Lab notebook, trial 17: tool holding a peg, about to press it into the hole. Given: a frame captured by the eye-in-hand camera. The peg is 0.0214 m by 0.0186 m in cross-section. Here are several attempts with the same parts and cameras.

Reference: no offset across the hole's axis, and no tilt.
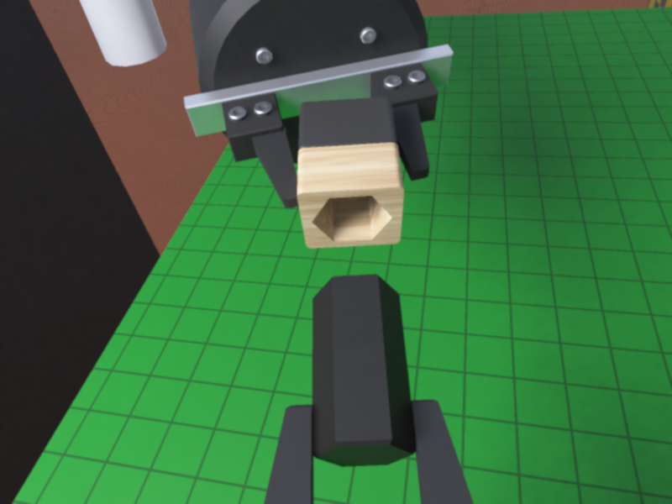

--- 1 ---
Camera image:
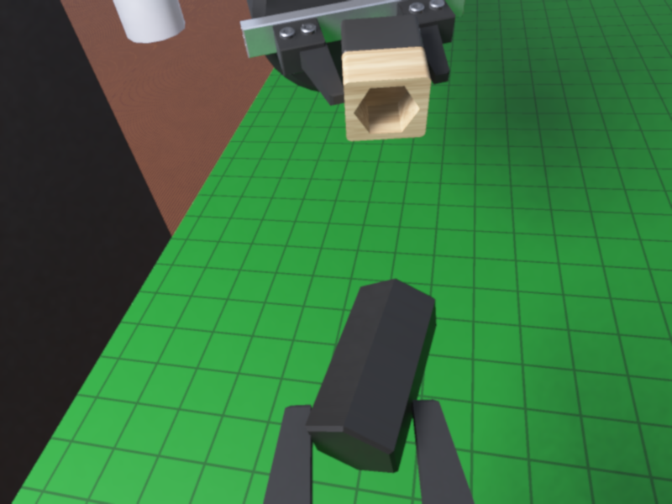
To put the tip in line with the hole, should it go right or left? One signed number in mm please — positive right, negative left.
2.7

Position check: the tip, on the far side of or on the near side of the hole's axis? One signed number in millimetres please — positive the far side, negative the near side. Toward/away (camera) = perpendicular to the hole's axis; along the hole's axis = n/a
-0.7

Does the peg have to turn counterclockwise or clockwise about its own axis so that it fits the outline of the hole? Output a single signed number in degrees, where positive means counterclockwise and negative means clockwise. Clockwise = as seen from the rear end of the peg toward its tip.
22

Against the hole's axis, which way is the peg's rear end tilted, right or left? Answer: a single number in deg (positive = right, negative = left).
-20
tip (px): (399, 303)
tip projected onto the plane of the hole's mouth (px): (378, 110)

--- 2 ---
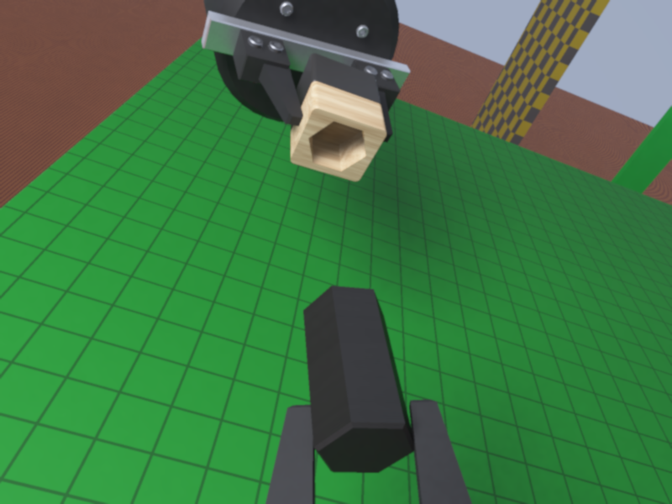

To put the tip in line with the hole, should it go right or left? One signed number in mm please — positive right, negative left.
2.2

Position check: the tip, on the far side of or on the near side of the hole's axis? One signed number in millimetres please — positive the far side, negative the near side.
-2.3

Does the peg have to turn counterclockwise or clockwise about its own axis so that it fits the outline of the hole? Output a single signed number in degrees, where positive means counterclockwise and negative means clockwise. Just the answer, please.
-10

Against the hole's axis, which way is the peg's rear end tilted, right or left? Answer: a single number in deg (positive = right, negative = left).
4
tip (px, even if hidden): (344, 311)
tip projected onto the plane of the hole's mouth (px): (331, 142)

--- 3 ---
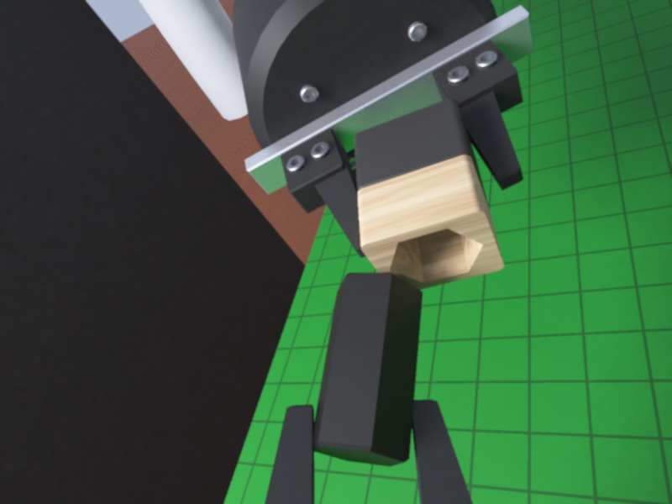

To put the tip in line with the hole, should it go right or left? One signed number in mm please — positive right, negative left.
13.8

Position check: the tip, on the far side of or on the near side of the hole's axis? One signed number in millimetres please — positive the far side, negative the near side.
7.6

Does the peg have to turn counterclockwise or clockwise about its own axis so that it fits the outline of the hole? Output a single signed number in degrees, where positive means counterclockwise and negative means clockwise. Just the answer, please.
7

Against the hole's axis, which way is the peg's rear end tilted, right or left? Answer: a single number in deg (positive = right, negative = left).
-11
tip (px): (378, 289)
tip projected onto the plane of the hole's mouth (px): (378, 281)

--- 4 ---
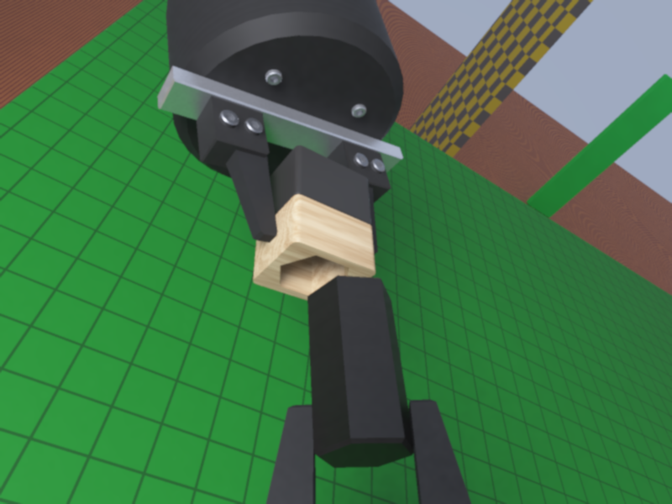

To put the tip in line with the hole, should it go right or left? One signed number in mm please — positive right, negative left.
-9.5

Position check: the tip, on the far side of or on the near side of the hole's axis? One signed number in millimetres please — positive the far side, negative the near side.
-13.2

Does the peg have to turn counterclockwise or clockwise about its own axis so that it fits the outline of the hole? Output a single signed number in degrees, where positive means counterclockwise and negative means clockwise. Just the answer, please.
-23

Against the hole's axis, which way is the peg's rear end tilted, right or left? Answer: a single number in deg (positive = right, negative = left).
3
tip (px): (349, 295)
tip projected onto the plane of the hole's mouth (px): (347, 249)

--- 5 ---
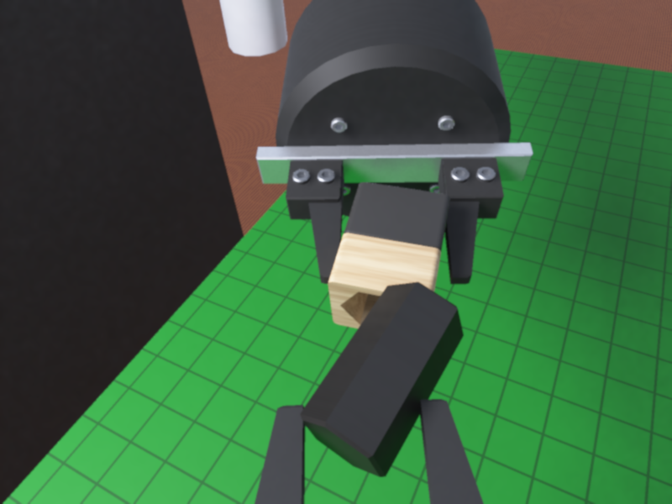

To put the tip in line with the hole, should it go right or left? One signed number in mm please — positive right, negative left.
-11.6

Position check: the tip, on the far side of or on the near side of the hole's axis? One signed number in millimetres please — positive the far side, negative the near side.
-16.6

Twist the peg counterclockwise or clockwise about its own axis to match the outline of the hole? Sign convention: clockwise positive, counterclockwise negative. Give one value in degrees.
-13

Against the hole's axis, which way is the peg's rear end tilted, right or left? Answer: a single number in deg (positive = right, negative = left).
-19
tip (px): (426, 307)
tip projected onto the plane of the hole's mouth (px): (429, 292)

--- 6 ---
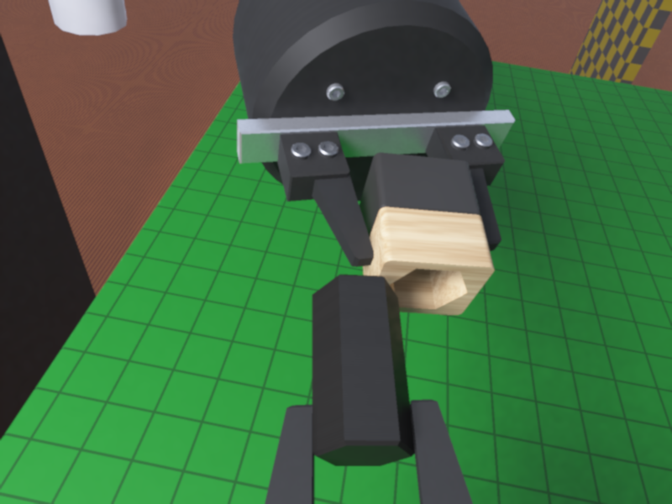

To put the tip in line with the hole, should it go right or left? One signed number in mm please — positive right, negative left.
17.8

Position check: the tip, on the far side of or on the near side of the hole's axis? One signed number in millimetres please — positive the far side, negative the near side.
-6.1

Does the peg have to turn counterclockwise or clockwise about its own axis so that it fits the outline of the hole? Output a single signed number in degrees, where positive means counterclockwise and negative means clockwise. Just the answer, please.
-2

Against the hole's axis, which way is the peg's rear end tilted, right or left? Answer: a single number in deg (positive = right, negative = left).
0
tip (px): (355, 293)
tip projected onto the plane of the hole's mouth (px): (354, 284)

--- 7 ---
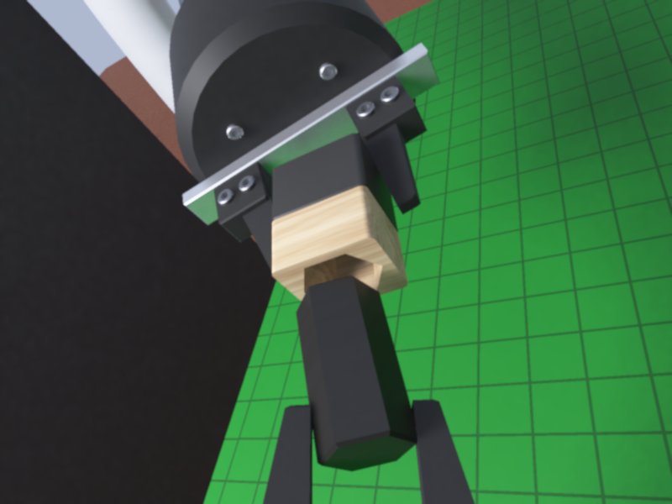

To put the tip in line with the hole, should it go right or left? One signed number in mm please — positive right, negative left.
1.7

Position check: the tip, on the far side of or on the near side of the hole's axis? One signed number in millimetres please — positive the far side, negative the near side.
2.4

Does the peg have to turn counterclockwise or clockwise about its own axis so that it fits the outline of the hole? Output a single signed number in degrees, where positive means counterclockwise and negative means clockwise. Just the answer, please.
17

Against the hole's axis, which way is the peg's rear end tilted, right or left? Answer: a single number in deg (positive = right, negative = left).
6
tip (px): (336, 299)
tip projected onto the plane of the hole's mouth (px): (335, 285)
